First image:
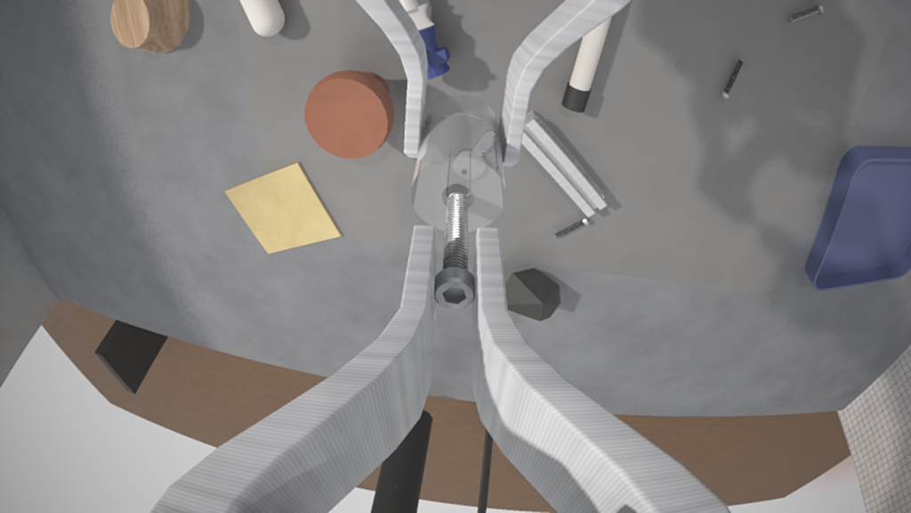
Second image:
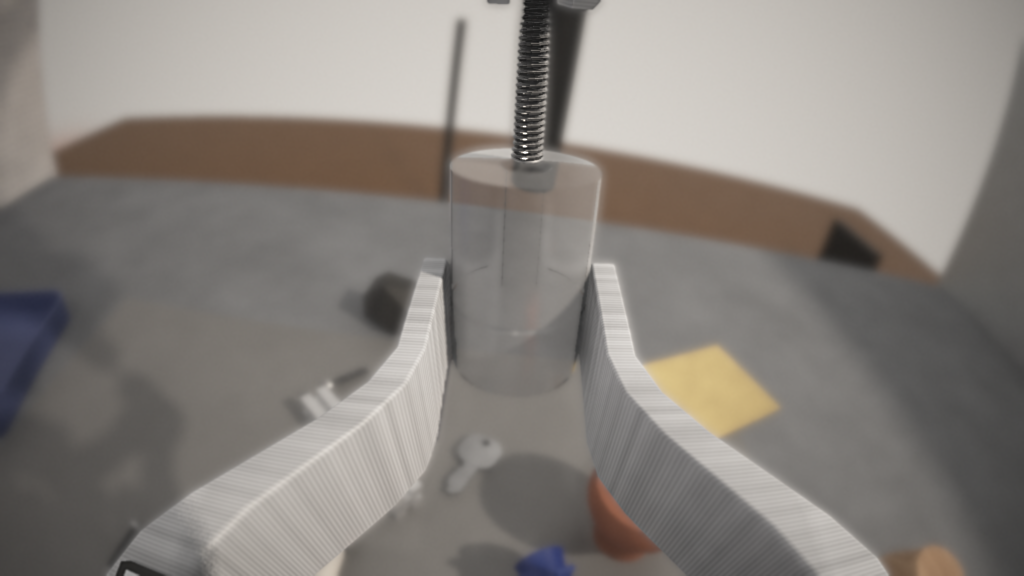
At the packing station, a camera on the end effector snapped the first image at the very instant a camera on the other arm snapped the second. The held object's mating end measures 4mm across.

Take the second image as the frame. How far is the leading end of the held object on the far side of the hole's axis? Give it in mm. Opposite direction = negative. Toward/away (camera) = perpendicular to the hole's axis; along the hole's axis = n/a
0

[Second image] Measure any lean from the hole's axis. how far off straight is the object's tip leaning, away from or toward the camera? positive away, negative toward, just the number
+6°

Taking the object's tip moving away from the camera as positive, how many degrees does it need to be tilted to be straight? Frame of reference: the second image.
-6°

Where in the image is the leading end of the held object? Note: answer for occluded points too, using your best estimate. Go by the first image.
(457, 200)

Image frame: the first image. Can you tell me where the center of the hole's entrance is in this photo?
(458, 197)

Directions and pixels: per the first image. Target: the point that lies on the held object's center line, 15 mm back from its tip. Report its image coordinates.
(456, 248)

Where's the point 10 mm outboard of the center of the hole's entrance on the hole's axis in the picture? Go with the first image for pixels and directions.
(456, 231)

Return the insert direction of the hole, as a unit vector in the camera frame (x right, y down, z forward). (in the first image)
[0.03, -0.70, 0.72]

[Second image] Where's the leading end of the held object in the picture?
(527, 158)

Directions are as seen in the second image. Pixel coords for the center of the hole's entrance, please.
(526, 165)

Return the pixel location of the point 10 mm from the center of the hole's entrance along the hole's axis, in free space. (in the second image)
(530, 81)

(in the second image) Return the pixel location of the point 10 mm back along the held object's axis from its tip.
(532, 76)

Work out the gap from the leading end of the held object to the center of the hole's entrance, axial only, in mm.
1

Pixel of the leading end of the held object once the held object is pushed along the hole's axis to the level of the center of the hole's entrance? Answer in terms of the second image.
(526, 164)

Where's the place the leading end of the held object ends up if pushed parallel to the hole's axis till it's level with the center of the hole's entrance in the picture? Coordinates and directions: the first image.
(457, 198)

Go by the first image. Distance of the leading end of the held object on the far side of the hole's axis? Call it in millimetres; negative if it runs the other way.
0
